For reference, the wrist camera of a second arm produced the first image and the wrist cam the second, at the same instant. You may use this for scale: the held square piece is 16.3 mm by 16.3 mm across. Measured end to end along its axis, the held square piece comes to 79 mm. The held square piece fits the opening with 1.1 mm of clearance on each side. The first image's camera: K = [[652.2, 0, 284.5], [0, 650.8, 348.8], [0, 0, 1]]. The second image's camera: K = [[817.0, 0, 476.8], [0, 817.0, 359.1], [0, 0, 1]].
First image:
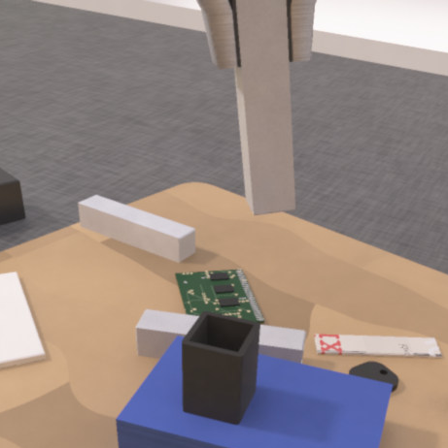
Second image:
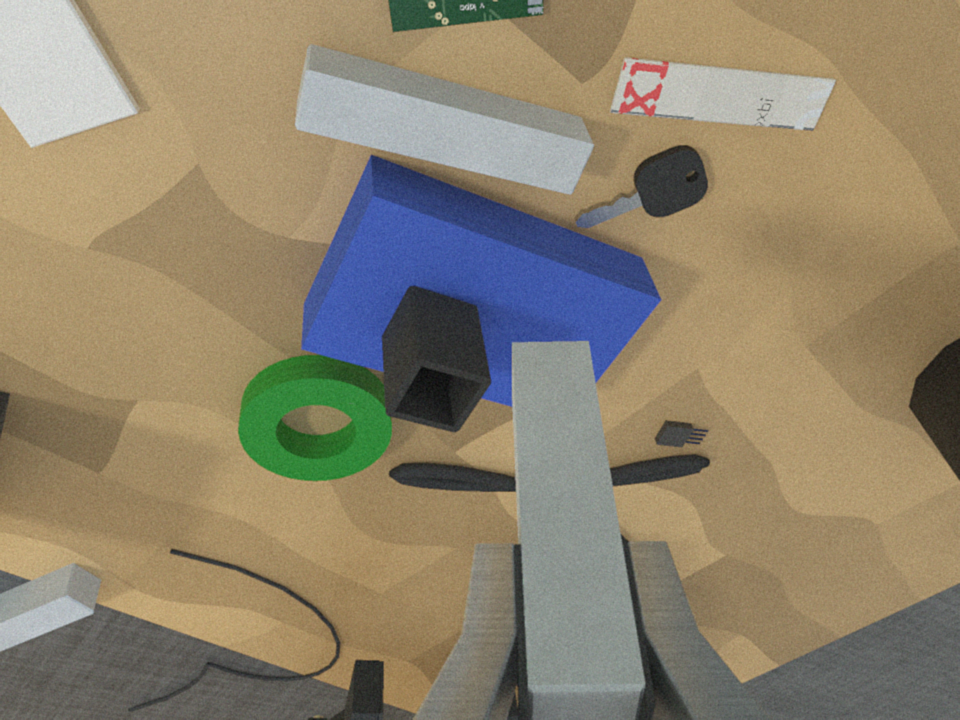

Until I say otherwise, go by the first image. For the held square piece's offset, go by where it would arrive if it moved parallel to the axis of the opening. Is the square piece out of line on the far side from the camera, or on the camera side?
On the far side from the camera, 42 mm.
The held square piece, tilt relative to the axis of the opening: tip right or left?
right
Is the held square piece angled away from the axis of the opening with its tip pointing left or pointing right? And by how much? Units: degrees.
right, 7.6°
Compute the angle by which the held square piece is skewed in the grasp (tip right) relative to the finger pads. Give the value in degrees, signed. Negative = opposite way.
0.0
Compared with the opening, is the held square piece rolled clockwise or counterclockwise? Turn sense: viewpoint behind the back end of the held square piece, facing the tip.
counterclockwise
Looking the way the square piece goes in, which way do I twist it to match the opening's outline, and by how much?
Clockwise, 28.3°
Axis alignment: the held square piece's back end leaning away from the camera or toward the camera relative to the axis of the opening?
away
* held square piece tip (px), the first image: (270, 205)
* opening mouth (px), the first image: (222, 332)
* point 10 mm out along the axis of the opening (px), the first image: (222, 309)
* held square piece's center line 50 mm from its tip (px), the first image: (261, 69)
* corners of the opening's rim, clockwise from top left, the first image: (207, 314), (253, 324), (238, 352), (188, 340)
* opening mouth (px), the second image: (438, 397)
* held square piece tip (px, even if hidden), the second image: (549, 368)
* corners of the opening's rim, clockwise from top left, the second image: (421, 366), (482, 383), (453, 426), (394, 411)
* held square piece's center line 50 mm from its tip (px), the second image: (567, 555)
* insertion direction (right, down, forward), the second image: [-0.12, -0.67, 0.73]
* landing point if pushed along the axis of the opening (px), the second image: (525, 280)
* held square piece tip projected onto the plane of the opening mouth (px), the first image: (265, 277)
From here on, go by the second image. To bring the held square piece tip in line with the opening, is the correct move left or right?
left
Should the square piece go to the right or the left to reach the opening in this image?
The left
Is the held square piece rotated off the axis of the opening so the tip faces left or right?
right
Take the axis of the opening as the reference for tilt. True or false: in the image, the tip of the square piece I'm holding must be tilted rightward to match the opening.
False
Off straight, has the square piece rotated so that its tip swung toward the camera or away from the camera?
Away from the camera
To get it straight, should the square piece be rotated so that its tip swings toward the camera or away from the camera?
Toward the camera
